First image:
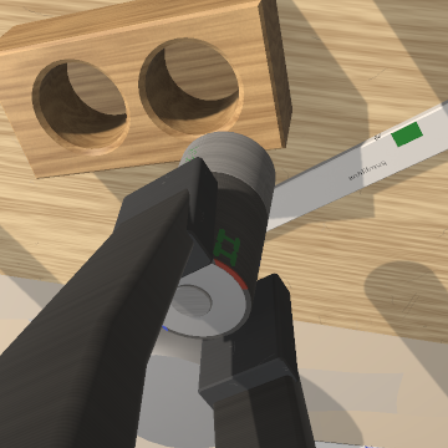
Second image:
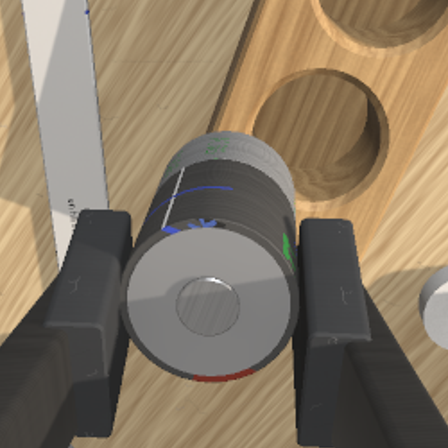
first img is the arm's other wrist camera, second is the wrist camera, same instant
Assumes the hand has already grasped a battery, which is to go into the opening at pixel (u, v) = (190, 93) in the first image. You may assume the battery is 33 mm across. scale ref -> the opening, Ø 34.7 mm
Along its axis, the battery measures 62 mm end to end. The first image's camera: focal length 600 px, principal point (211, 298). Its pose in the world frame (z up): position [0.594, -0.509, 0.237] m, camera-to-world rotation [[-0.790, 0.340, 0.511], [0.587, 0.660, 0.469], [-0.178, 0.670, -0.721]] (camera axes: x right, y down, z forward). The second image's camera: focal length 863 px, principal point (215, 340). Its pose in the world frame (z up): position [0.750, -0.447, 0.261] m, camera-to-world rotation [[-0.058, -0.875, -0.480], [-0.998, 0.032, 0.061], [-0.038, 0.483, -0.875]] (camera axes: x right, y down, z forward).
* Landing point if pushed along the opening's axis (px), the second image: (229, 164)
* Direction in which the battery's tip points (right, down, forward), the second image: [0.07, -0.46, 0.88]
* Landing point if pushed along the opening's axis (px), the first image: (238, 137)
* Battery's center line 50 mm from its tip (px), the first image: (199, 272)

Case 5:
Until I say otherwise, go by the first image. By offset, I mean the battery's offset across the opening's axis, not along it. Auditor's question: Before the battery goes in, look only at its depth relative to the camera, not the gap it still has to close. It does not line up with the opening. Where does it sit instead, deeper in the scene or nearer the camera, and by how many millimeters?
Deeper in the scene, 8.9 mm
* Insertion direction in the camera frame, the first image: [0.18, -0.67, 0.72]
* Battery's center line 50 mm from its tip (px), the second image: (212, 280)
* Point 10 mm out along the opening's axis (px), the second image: (318, 153)
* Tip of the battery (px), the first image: (227, 174)
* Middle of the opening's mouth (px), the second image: (316, 142)
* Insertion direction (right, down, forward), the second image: [0.04, -0.48, 0.87]

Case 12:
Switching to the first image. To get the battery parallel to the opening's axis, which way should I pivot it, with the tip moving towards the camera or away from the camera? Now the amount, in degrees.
Away, 2°

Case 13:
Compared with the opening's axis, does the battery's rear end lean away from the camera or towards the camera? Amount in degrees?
Away, 2°
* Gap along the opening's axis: 26.4 mm
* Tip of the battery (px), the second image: (226, 198)
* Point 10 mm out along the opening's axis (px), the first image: (184, 105)

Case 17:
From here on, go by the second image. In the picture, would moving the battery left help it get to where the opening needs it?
No
